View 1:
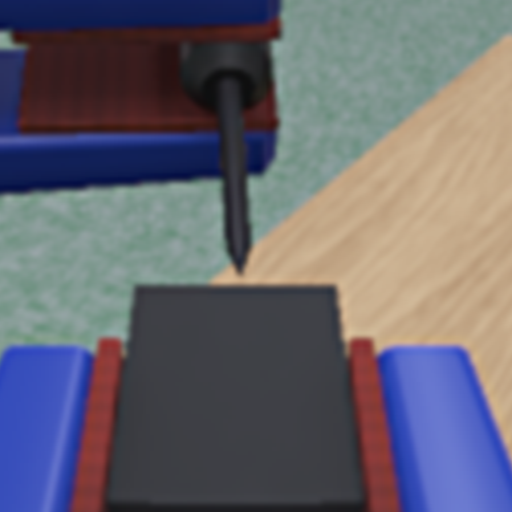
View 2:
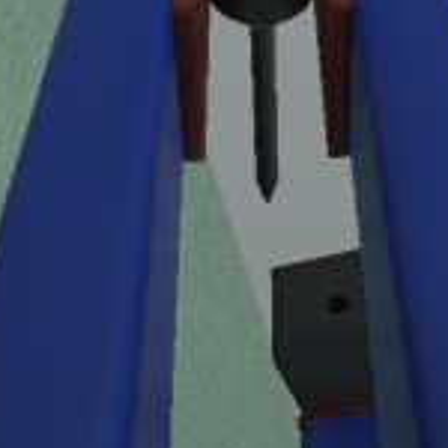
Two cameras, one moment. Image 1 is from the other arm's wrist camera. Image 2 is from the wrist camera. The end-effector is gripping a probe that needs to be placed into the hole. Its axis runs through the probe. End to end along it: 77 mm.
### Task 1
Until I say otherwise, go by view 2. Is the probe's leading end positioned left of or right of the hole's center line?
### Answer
Left

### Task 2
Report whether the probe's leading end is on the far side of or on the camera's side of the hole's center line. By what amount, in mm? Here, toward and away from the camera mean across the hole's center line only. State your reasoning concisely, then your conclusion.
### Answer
View 2: leading end at [268, 203], hole at [337, 304]
View 1: leading end at [240, 274], hole at [206, 335]
Let g be the gap along the axis, d the offset away from view 2's camera, and s the offset to the right in view 2
s ≈ -2.1 mm
In view 2 it looks 12.8 mm out along the axis: 0.66 g + 0.75 d + 0.01 s = 12.8
In view 1 it looks 2.7 mm across the axis (right is positive): 0.97 d + 0.23 s = 2.7
Solving: g = 15.7 mm, d = 3.3 mm
=> Far side, 3.3 mm

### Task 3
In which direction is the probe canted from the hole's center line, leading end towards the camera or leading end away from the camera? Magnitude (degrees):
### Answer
Away, 7°

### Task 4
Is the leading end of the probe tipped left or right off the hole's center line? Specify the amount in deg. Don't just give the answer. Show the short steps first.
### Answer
Leading end at [268, 203]
20 mm back along its center line: [263, 60]
If it were straight, that would be at [204, 62]
The difference has a component of 55.2 px right
At about 10.69 px/mm, that's 55.2 / 10.69 = 5.2 mm
Its back end leans asin(5.2 / 20) = 15° that way, so its leading end points left
=> Left, 15°
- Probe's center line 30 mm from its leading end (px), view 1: [226, 64]
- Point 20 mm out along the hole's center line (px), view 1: [210, 220]
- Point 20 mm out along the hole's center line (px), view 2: [283, 186]
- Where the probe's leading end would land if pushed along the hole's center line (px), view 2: [310, 293]
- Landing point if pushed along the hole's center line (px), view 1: [241, 369]

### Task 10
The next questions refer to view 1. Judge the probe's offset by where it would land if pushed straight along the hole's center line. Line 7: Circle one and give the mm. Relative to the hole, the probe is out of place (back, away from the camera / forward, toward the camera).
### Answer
Back, away from the camera, 2.9 mm

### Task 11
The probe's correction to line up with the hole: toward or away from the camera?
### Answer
Toward
